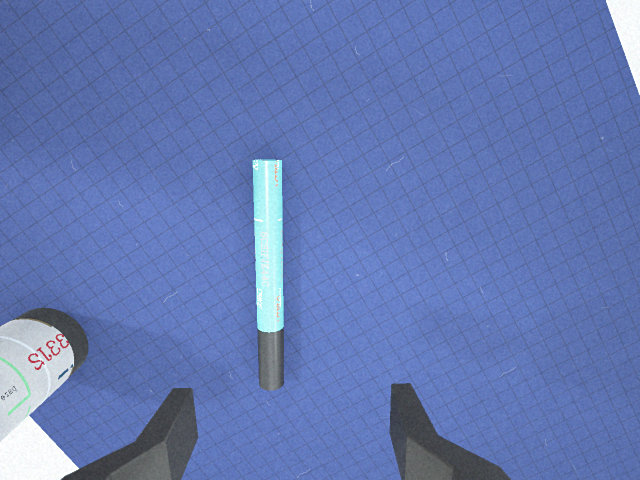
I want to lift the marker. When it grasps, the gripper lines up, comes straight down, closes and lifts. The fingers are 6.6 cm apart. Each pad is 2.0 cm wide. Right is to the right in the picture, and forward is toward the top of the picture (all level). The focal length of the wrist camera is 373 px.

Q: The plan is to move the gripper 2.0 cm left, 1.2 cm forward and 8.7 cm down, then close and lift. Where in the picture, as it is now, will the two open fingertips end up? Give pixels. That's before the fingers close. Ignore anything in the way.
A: (206, 285) and (325, 283)

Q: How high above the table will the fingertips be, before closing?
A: 2.3 cm

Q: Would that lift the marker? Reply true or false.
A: false

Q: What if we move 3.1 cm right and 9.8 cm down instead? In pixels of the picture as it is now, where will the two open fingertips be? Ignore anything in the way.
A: (300, 298) and (411, 295)

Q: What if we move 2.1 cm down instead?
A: (212, 376) and (380, 373)

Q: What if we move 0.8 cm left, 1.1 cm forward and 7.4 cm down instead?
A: (223, 296) and (349, 294)

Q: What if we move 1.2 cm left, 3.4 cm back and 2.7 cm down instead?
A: (194, 436) and (347, 432)
